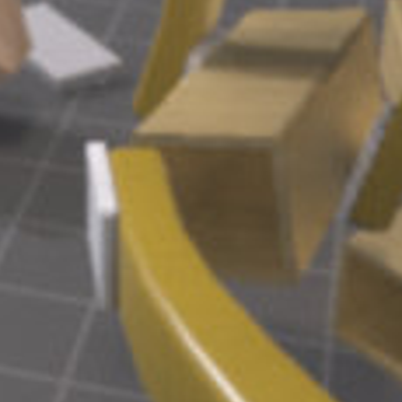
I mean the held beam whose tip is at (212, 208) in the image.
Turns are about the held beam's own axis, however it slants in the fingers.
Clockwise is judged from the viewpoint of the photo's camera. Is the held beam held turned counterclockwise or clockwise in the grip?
Counterclockwise
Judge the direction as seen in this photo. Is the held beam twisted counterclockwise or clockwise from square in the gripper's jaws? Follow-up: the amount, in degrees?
26° counterclockwise
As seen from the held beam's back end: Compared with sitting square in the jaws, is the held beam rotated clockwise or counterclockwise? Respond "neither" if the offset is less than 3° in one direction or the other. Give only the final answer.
Clockwise
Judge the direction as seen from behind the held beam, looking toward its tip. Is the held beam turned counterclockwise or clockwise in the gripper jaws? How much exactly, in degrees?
26° clockwise
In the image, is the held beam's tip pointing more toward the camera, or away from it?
Toward
